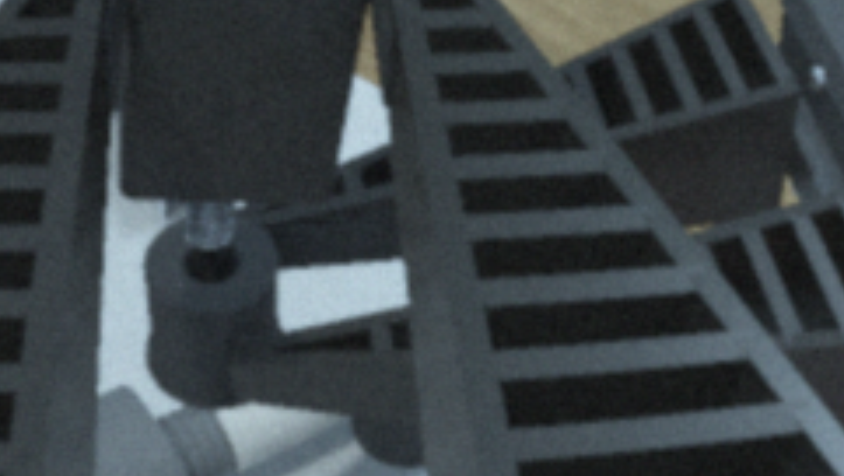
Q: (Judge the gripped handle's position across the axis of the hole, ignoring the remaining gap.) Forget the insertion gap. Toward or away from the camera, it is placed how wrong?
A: Too much toward the camera

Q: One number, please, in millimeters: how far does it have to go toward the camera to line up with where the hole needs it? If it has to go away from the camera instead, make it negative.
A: -3.5 mm

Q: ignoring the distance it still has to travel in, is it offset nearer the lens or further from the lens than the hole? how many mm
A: nearer the lens, 3.5 mm

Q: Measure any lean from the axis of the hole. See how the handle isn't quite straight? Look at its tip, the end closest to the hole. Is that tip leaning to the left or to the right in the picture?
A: Left
